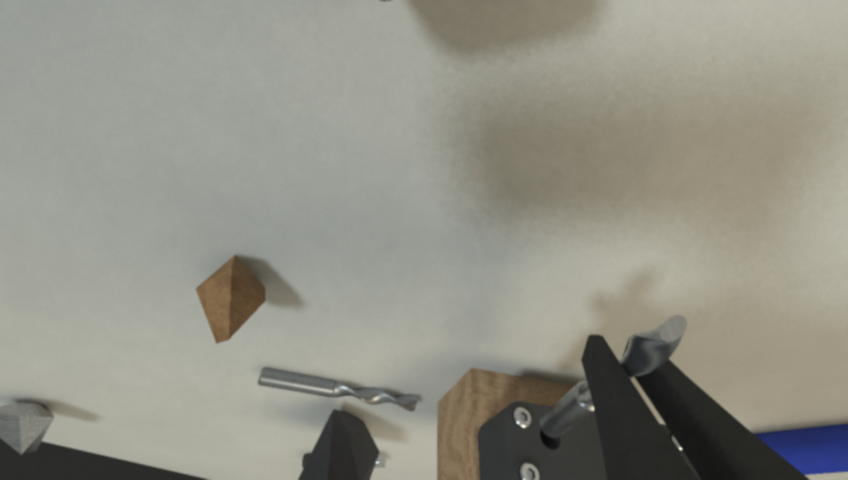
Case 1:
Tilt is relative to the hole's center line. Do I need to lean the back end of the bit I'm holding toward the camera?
No.
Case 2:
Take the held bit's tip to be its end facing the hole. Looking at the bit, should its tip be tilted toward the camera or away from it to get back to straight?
toward
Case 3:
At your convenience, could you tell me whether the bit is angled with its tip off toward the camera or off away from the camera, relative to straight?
Away
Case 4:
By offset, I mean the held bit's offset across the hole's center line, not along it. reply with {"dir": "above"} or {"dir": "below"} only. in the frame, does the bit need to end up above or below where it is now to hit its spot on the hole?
{"dir": "below"}
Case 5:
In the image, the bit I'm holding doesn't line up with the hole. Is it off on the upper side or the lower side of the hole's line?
upper
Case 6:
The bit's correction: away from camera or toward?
Away from the camera.
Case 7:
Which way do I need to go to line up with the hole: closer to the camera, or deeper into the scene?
Deeper into the scene.
